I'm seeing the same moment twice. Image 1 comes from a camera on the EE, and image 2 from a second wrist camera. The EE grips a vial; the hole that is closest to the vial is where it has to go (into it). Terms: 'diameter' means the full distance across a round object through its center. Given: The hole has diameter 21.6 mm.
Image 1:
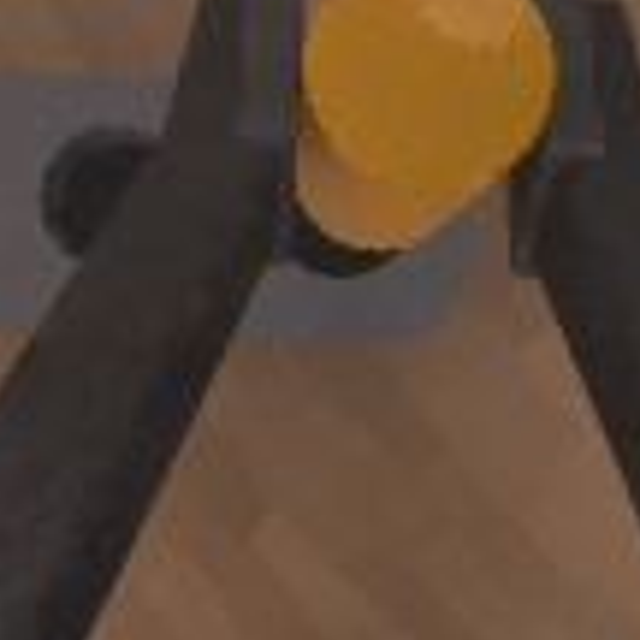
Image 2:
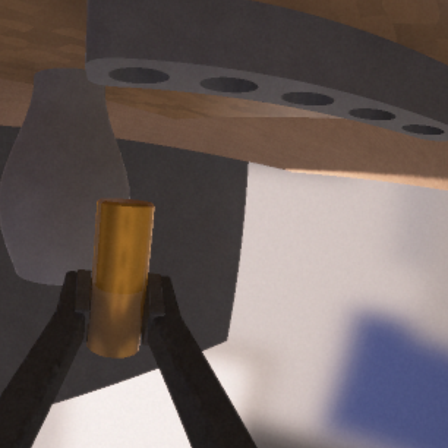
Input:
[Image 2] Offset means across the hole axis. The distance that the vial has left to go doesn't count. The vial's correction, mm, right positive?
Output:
2.6 mm
